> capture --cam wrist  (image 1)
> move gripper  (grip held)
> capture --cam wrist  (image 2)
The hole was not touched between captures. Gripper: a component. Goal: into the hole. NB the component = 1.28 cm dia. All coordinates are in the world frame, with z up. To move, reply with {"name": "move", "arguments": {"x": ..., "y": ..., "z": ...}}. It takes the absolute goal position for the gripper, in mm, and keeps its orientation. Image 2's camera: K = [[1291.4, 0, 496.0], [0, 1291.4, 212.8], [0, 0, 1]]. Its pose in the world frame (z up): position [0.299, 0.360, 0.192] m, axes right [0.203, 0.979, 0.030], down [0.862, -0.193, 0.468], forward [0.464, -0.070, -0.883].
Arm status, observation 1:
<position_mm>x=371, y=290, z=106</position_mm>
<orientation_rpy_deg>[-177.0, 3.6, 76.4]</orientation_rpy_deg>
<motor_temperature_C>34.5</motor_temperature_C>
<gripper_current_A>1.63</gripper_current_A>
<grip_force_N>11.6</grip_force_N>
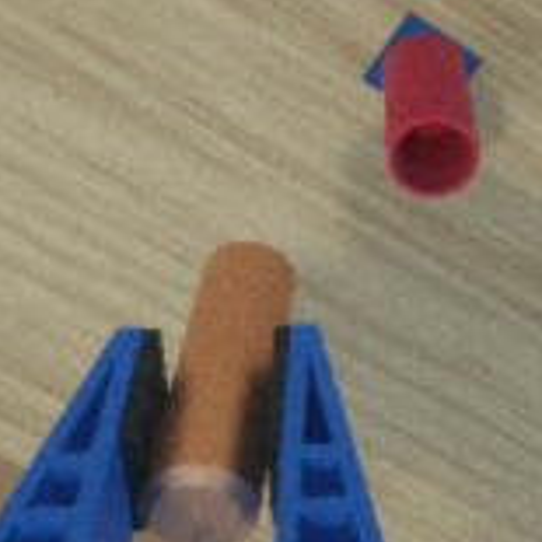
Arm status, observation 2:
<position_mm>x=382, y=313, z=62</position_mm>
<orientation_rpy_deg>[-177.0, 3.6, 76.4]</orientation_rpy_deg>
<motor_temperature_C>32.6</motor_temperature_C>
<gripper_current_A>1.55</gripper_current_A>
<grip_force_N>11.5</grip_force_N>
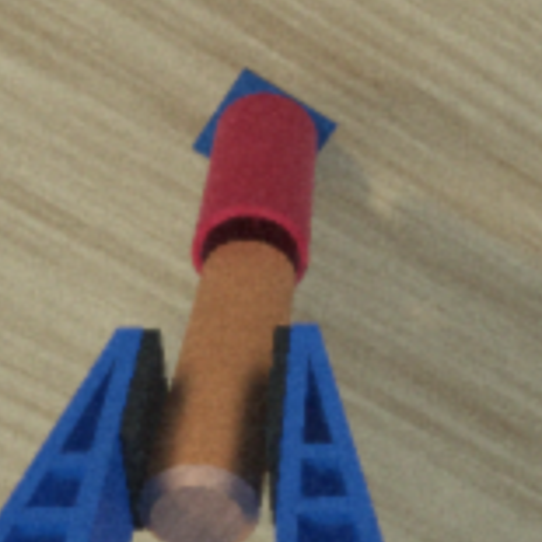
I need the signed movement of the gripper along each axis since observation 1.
x=11, y=23, z=-44

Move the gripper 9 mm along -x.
{"name": "move", "arguments": {"x": 373, "y": 313, "z": 62}}

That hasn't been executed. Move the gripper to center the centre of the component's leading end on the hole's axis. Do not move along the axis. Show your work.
Now at x=382, y=313, z=62
Move by x=-2, y=1, z=0
x: 382 - 2 = 380
y: 313 + 1 = 314
z: 62 + 0 = 62
=> {"name": "move", "arguments": {"x": 380, "y": 314, "z": 62}}
